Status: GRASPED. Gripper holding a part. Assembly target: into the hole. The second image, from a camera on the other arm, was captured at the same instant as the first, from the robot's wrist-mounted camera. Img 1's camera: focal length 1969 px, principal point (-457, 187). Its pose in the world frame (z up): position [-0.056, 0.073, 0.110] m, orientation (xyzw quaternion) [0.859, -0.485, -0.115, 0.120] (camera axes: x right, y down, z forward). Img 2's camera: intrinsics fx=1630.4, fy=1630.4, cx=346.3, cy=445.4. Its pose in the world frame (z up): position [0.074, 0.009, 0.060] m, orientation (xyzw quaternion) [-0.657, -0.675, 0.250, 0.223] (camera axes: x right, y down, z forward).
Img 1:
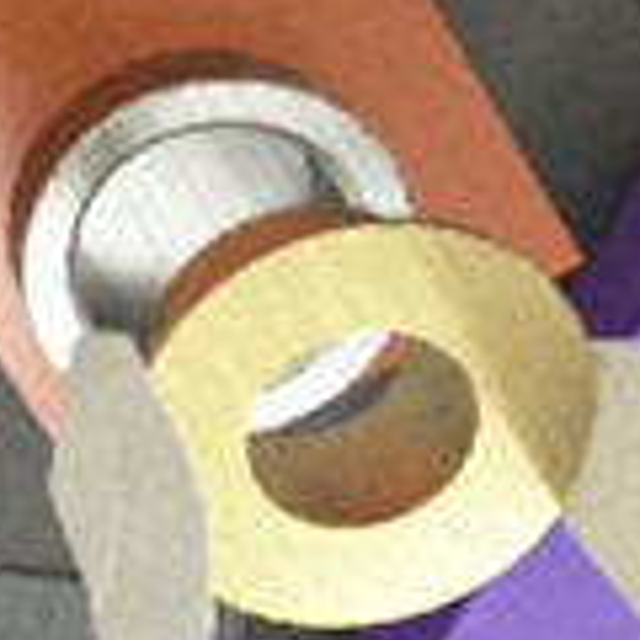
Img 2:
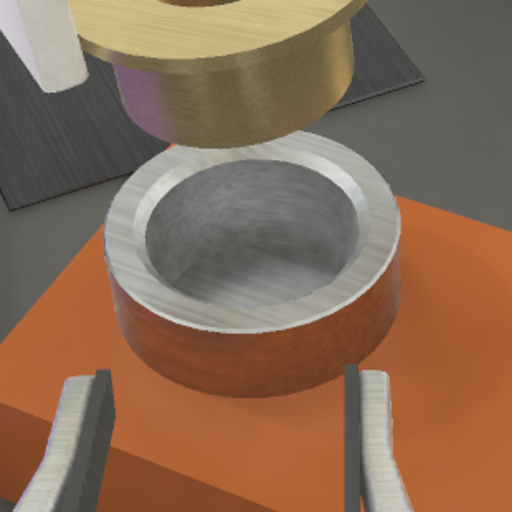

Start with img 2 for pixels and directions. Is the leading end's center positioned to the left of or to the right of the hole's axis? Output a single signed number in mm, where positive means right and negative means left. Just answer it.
+0.1
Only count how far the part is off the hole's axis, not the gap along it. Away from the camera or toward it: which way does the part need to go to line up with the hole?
away
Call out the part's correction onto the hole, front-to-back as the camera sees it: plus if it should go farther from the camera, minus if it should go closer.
+2.4 mm
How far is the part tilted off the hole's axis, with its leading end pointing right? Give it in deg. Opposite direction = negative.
+4
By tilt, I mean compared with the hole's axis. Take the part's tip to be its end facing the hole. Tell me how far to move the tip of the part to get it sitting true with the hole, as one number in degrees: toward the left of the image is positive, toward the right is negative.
4°
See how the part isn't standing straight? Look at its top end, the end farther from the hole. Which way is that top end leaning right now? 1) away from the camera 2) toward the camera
1
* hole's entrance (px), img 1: (218, 264)
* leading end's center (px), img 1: (300, 345)
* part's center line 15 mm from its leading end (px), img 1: (355, 424)
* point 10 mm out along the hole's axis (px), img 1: (242, 299)
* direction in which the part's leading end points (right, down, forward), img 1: [0.03, -0.39, 0.92]
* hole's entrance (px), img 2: (251, 222)
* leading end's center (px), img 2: (237, 74)
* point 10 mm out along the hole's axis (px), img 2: (245, 167)
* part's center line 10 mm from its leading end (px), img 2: (224, 5)
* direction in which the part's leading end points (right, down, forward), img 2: [0.11, 0.66, 0.74]
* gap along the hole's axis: 27.3 mm
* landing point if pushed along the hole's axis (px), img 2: (253, 234)
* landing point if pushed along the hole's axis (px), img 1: (228, 245)
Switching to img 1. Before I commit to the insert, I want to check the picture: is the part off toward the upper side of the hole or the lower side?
It's off toward the upper side in the picture.
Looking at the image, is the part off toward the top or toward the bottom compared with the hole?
It's off toward the top of the image.
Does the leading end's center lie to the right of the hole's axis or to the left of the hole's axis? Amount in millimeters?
right, 0.8 mm
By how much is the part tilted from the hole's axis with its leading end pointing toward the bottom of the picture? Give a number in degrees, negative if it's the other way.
-4
